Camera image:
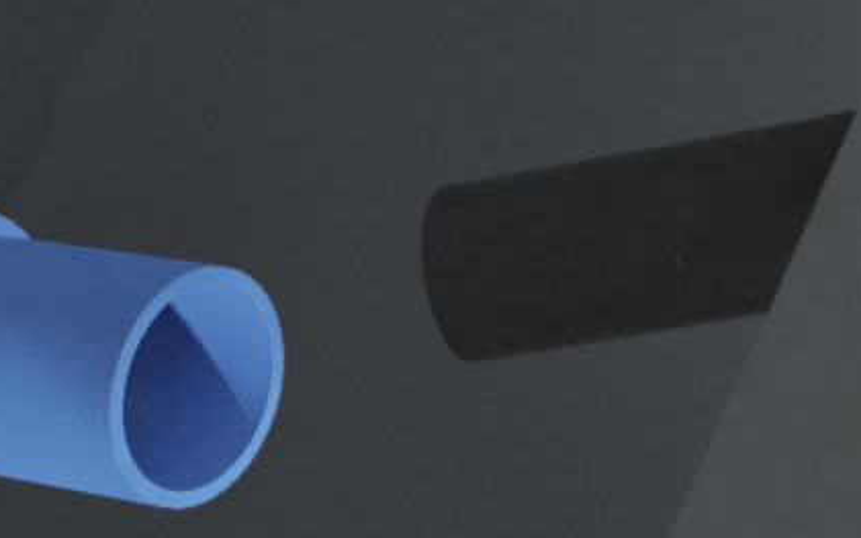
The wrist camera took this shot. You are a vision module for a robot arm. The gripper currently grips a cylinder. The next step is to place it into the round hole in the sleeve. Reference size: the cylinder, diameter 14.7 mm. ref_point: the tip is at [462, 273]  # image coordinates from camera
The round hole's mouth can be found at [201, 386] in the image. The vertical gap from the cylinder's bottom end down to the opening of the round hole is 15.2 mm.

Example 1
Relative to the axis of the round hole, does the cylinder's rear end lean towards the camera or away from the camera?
Away

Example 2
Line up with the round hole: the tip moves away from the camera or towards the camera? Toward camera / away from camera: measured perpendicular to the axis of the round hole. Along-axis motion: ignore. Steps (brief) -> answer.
Tip at [462, 273], round hole at [201, 386]
Gap along the axis ≈ 15.2 mm
Pushed straight in, it lands at [309, 252]
Its miss has a component of 78.3 px away from the camera
Scale that way ≈ 8.22 px/mm
Offset = 78.3 / 8.22 = 9.5 mm
So: Towards

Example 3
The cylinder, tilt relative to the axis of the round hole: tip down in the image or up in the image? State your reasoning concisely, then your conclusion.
Tip at [462, 273]
20 mm back along its center line: [697, 231]
If it were straight, that would be at [680, 302]
The difference has a component of 74.6 px up in the image
At about 12.76 px/mm, that's 74.6 / 12.76 = 5.8 mm
Its rear end leans asin(5.8 / 20) = 17° that way, so its tip points down in the image
So: Down
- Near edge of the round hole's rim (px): [126, 379]
